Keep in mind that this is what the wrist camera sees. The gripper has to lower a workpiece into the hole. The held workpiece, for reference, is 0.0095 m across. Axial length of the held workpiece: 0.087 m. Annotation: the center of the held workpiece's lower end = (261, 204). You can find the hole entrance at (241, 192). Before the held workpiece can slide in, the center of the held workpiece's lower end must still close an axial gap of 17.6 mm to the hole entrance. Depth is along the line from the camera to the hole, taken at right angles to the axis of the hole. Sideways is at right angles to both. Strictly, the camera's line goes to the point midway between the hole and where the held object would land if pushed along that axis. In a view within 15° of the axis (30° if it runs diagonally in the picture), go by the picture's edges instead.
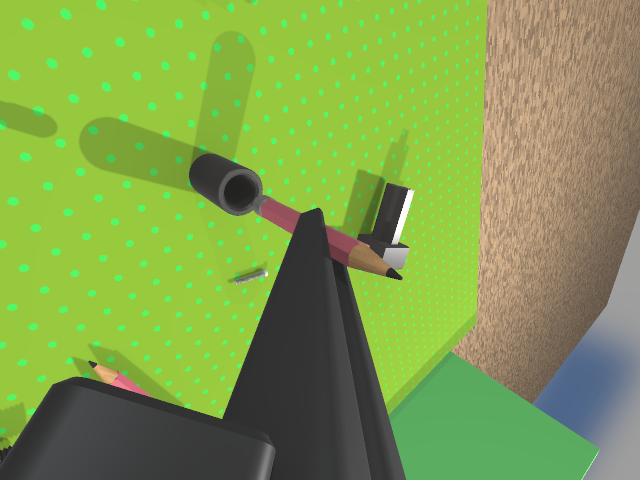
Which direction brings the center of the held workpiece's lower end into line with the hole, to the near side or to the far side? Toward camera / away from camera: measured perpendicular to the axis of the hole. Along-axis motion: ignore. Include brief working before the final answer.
Leading end at (261, 204), hole at (241, 192)
Gap along the axis ≈ 17.6 mm
Pushed straight in, it lands at (243, 194)
Its miss has a component of 2.7 px to the far side
Scale that way ≈ 1.82 px/mm
Offset = 2.7 / 1.82 = 1.5 mm
Final answer: near side

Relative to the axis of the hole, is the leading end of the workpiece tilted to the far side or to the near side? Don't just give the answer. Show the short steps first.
If it were straight, the workpiece would be seen about 34° from end-on
It's seen about 29° from end-on
Its rear end leans 34 - 29 = 5° to the near side, so its leading end points to the far side
Final answer: far side

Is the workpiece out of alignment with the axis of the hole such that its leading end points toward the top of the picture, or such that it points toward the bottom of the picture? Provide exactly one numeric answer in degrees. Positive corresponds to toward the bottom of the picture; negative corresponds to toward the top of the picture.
1

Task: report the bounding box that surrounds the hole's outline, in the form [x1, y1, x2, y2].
[225, 175, 256, 209]

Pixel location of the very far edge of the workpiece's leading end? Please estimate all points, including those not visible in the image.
(267, 208)

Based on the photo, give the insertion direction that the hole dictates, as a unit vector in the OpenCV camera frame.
[-0.61, -0.35, 0.71]

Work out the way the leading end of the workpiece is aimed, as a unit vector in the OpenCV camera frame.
[-0.55, -0.30, 0.77]

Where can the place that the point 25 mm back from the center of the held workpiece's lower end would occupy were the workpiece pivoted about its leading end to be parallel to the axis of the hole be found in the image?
(292, 222)
